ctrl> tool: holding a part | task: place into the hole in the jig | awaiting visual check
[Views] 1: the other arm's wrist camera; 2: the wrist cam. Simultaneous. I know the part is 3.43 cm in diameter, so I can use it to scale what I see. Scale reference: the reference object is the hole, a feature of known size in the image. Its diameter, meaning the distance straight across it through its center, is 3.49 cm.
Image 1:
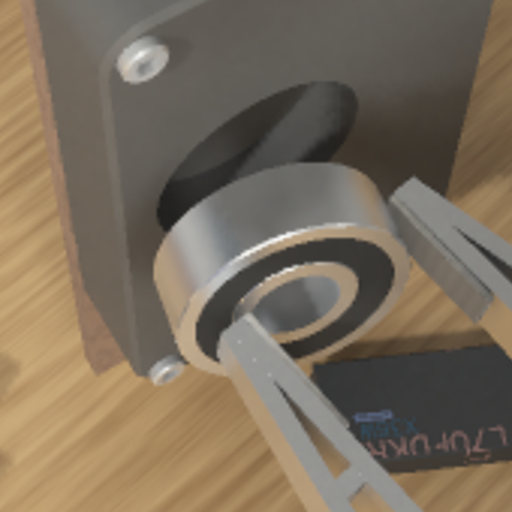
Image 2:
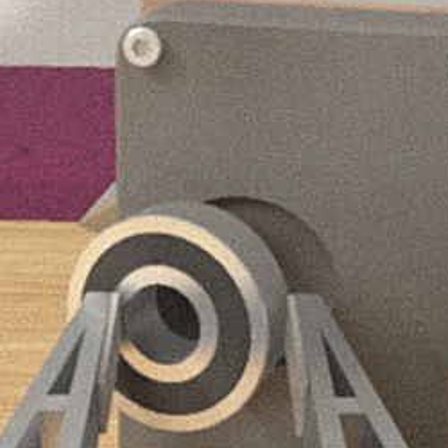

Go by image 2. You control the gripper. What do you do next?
Swing the part's tail end 14.1° to the right and 4.7° further from the camera, pivoting on its leading end. Move the part 7.2 mm to the right and 1.1 mm further from the camera. Then slide it straight in.
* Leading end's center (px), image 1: (269, 242)
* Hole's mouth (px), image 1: (259, 161)
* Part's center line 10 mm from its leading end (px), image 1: (293, 298)
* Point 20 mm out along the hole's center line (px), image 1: (332, 266)
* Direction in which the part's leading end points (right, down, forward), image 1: [-0.31, -0.72, 0.62]
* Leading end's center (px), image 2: (190, 302)
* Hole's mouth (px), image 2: (241, 286)
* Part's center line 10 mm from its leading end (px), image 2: (165, 322)
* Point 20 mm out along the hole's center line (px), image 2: (222, 344)
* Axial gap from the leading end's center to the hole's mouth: 13.4 mm
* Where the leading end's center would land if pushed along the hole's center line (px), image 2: (205, 267)
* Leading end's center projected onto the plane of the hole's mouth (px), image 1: (220, 171)
